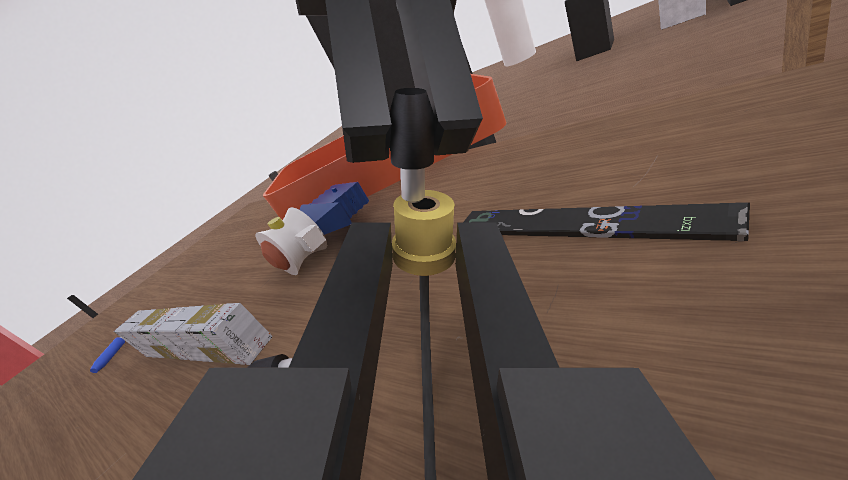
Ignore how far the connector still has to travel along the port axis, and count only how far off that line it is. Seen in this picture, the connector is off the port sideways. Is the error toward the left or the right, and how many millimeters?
Toward the left, 3.7 mm
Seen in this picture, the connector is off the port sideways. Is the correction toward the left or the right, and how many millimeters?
Toward the right, 3.7 mm
